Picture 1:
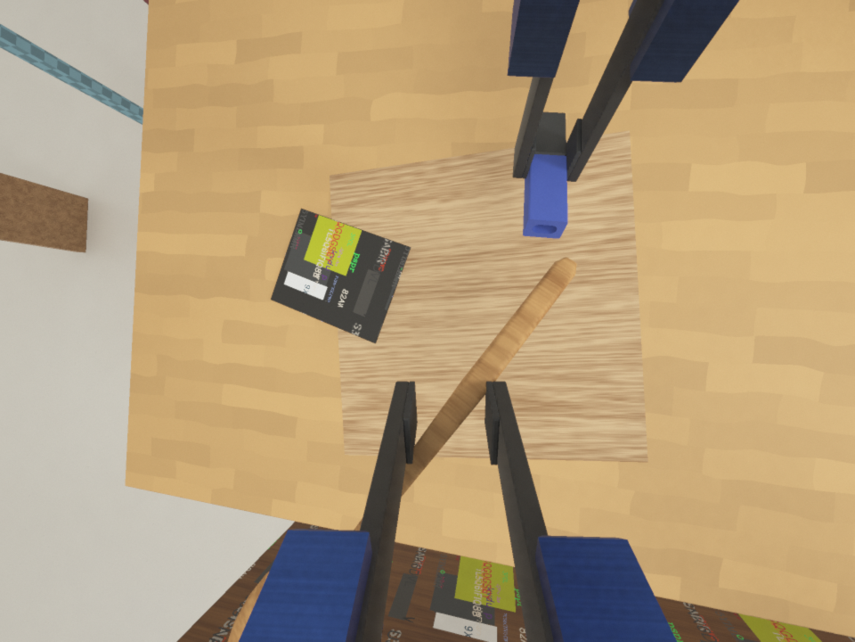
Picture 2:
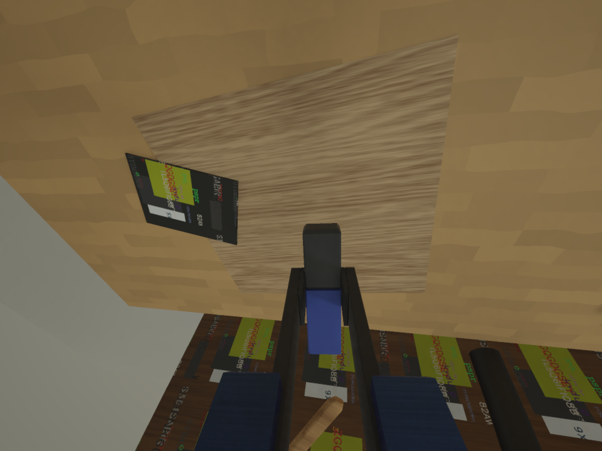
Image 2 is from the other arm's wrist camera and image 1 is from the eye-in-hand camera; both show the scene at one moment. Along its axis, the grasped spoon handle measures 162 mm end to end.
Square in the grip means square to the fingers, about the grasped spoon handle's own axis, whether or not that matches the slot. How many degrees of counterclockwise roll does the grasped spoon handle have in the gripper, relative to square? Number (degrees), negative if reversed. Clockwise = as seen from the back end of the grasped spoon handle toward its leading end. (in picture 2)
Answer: -1
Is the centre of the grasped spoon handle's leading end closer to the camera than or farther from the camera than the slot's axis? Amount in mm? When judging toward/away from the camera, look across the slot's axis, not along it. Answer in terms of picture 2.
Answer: Closer, 11.5 mm
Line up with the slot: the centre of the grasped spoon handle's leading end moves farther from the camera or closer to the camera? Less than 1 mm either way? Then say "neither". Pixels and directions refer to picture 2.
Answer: Farther
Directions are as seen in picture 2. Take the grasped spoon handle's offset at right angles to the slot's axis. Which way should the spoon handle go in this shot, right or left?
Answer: It should go left.
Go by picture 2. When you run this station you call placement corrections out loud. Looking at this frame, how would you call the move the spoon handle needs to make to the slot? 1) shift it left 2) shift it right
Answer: 1
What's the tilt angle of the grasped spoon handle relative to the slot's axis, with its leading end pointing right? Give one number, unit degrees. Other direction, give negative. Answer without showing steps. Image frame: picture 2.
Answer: 32
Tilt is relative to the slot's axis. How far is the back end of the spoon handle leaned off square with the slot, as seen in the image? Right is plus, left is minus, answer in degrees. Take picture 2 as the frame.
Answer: -32°
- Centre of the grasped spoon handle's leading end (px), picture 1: (570, 261)
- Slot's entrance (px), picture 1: (544, 229)
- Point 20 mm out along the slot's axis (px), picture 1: (544, 269)
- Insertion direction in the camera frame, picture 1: [0.13, -0.93, 0.35]
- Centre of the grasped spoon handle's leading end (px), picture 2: (338, 399)
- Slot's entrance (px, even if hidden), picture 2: (324, 345)
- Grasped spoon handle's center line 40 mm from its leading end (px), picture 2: (299, 445)
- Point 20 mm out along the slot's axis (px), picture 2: (325, 375)
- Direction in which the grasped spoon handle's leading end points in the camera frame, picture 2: [0.49, -0.83, -0.28]
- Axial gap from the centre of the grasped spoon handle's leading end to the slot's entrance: 22.4 mm
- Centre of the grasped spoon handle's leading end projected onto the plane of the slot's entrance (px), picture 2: (338, 364)
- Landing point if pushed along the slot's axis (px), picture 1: (569, 212)
